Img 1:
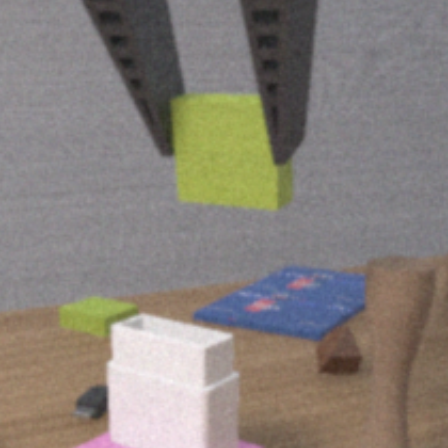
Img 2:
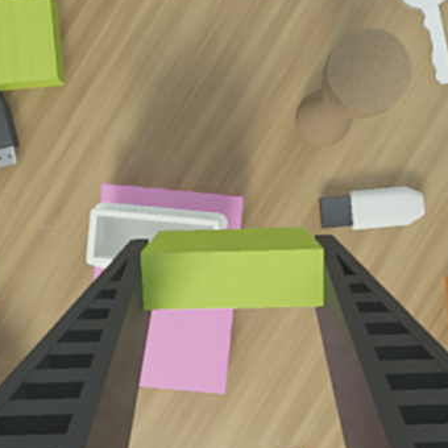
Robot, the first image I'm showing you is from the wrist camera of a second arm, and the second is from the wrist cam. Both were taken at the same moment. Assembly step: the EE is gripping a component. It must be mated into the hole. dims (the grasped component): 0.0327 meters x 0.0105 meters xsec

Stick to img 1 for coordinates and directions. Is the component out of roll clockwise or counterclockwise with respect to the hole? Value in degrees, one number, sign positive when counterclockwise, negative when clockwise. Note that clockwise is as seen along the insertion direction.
7

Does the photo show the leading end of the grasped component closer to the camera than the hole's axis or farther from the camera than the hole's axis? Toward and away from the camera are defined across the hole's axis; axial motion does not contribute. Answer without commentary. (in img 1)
closer

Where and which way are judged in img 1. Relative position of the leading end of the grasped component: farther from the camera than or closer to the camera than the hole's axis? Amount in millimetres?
12.4 mm closer

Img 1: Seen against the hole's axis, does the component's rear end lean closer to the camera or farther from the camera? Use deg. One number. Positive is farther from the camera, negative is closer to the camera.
-6

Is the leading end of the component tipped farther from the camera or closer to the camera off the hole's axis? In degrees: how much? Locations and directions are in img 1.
6° farther

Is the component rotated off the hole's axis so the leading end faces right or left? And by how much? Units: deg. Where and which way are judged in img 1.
4° right

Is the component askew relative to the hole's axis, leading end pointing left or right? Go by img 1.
right
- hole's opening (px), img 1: [171, 330]
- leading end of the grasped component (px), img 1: [235, 201]
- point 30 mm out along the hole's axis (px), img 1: [170, 238]
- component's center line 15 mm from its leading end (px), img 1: [232, 148]
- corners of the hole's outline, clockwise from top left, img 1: [118, 325], [143, 316], [226, 335], [202, 345]
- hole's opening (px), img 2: [153, 241]
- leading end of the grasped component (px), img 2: [232, 251]
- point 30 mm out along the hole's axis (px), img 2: [138, 246]
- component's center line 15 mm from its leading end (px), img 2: [232, 264]
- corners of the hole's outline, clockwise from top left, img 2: [96, 214], [213, 225], [209, 268], [92, 257]
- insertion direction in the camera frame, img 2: [-0.02, -0.01, 1.00]
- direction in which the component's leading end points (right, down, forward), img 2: [-0.01, -0.13, 0.99]
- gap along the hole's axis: 43.5 mm
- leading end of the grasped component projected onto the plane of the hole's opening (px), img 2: [231, 243]
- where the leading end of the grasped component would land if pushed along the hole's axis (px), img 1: [232, 342]

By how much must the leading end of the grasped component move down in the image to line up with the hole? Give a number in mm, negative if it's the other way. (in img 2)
-0.4
